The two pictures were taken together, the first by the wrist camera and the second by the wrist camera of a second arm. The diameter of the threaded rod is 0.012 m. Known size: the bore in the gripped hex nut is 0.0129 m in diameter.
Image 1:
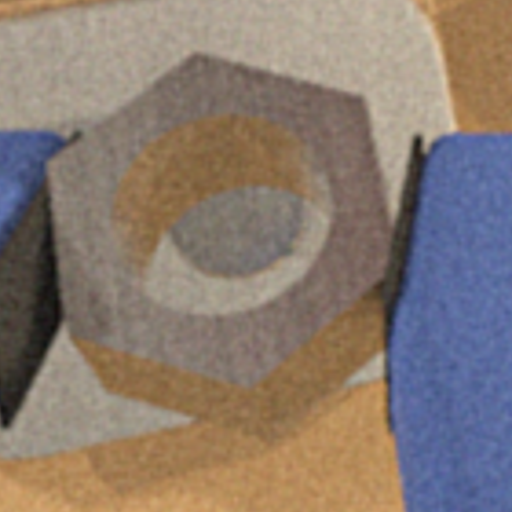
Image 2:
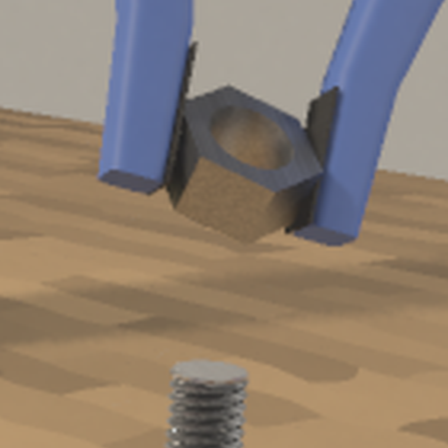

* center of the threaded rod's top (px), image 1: (235, 206)
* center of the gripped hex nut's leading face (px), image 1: (248, 278)
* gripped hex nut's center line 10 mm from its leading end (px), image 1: (221, 213)
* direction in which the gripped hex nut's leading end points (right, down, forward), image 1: [0.01, 0.47, 0.88]
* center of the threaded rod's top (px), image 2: (210, 369)
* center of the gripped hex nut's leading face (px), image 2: (223, 191)
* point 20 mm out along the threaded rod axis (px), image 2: (220, 234)
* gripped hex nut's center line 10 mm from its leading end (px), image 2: (251, 138)
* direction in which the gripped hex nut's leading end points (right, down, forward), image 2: [-0.36, 0.60, 0.71]
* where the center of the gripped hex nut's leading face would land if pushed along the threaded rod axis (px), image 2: (209, 367)
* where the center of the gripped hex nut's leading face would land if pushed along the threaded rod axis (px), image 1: (231, 222)

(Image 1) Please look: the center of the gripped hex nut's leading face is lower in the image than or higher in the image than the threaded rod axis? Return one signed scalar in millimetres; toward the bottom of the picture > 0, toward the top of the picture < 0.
1

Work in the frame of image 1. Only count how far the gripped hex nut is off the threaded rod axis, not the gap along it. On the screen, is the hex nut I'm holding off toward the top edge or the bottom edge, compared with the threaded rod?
bottom

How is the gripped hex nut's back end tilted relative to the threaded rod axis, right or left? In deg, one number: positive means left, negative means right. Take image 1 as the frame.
11

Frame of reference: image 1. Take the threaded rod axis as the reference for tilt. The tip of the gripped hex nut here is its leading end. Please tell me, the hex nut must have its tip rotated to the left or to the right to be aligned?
To the left.

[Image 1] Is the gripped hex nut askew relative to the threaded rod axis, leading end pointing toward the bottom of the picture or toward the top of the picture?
down

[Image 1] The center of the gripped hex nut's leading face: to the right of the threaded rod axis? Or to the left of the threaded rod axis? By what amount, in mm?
0 mm
